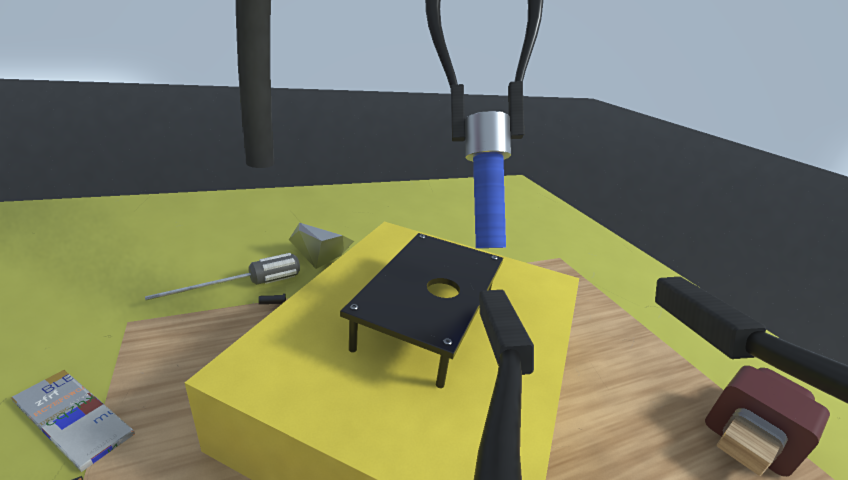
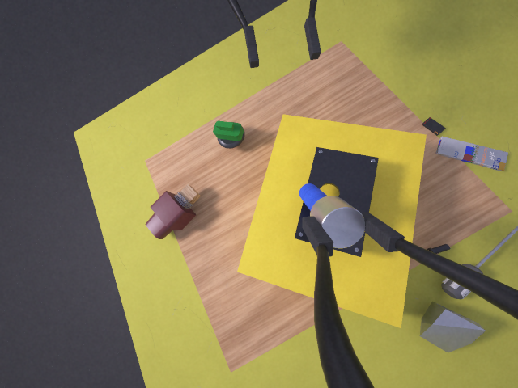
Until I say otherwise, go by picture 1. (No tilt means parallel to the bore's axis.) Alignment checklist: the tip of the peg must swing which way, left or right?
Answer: left
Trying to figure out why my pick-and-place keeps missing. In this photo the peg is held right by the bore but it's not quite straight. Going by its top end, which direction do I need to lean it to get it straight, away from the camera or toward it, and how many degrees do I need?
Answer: Toward the camera, 30°
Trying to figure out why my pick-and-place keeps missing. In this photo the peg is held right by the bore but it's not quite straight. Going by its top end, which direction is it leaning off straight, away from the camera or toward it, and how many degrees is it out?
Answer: Away from the camera, 30°
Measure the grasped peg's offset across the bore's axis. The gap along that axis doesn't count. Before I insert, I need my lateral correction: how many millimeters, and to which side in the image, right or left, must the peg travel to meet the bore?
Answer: 23.7 mm, left
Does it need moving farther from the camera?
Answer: No.
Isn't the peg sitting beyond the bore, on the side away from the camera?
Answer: Yes
